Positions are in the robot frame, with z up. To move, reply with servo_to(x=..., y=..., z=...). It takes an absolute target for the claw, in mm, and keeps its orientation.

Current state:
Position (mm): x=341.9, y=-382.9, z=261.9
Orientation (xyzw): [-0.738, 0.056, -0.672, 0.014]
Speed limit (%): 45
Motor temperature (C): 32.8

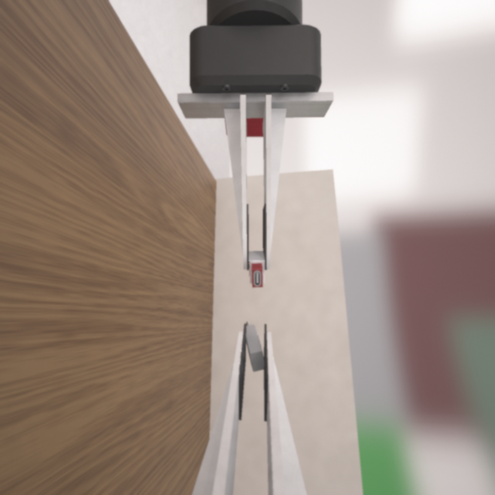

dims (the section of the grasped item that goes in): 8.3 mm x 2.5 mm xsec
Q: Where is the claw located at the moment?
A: x=341.9, y=-382.9, z=261.9
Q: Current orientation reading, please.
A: [-0.738, 0.056, -0.672, 0.014]
